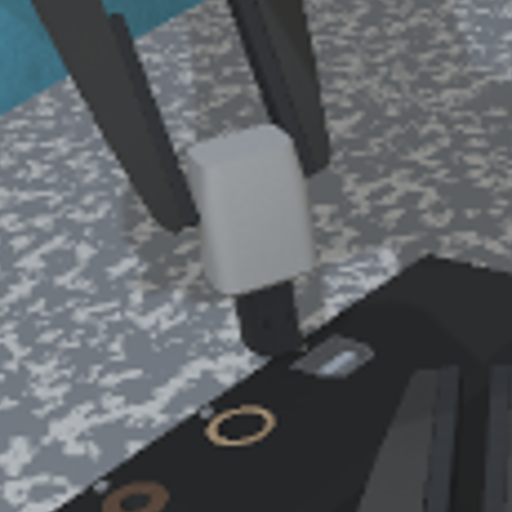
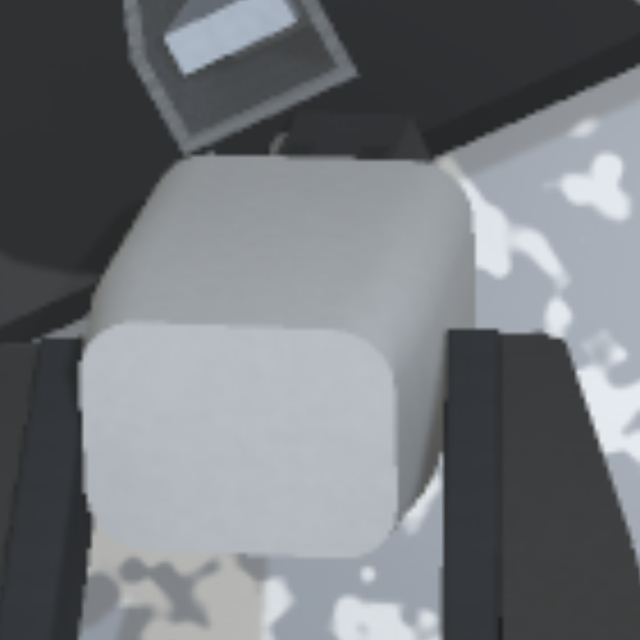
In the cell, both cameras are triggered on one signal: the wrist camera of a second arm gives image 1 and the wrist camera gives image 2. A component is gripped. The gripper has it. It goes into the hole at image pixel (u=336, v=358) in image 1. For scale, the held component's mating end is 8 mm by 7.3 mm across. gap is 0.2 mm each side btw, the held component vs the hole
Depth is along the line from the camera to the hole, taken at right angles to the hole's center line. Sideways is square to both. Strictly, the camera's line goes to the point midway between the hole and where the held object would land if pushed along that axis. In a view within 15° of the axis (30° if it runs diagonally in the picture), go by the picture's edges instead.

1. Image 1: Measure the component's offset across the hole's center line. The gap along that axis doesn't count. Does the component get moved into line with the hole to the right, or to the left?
right
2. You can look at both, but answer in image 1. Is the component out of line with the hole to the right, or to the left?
left
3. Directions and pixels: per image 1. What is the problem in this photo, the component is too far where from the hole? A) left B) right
A
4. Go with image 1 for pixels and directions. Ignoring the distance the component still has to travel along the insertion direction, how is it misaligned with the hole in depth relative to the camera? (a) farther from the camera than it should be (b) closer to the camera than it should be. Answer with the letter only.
a
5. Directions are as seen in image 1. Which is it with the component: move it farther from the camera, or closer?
Move it closer to the camera, 5 mm.
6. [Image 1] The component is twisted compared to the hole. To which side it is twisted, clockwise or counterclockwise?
Clockwise
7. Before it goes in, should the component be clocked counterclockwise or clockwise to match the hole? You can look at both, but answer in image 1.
counterclockwise
